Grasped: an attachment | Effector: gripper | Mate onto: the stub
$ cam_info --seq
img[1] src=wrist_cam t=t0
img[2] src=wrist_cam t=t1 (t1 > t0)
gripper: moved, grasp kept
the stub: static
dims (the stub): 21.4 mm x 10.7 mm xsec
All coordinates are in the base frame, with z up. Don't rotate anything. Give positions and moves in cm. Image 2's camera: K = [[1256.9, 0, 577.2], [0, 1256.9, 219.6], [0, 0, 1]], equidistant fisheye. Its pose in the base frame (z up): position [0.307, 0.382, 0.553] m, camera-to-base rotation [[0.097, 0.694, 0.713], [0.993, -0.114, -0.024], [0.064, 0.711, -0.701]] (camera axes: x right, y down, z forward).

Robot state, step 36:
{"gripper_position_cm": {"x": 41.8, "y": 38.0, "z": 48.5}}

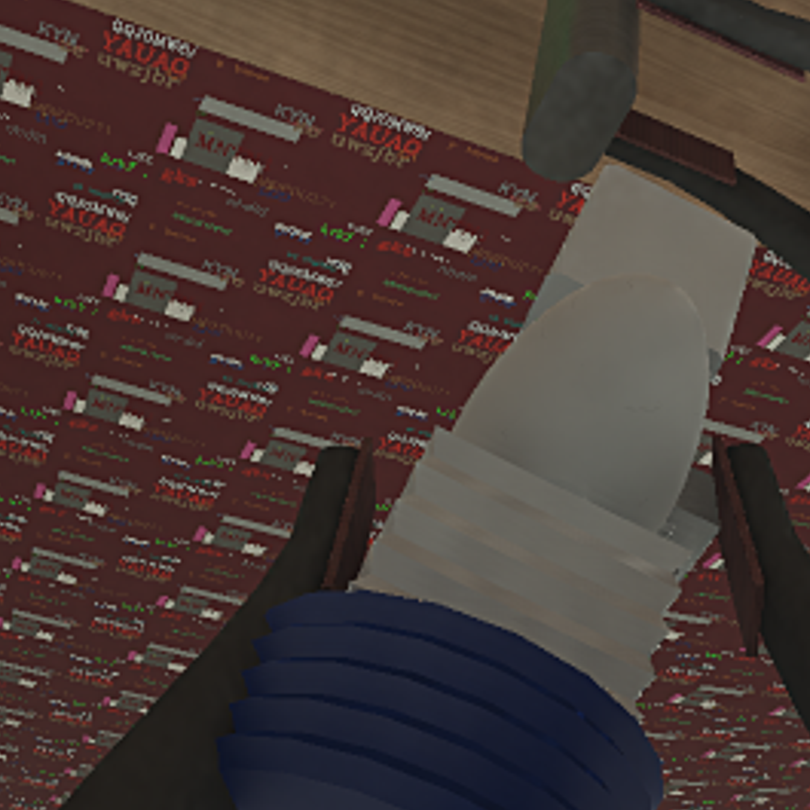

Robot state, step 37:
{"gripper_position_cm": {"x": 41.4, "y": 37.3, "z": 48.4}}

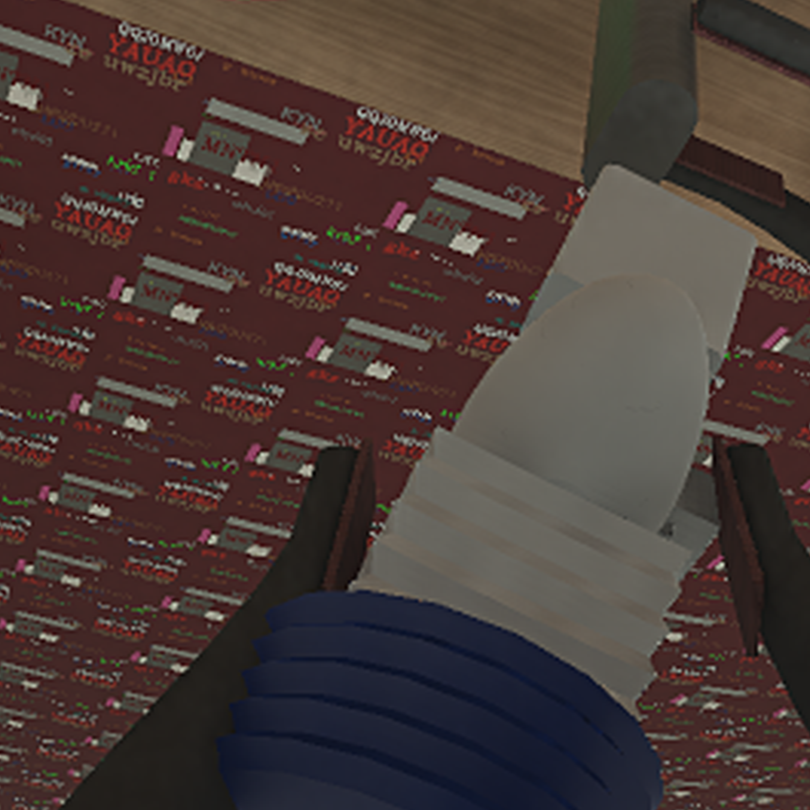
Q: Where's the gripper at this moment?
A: {"x": 41.4, "y": 37.3, "z": 48.4}
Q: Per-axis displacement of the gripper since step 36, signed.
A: {"x": -0.4, "y": -0.7, "z": -0.1}
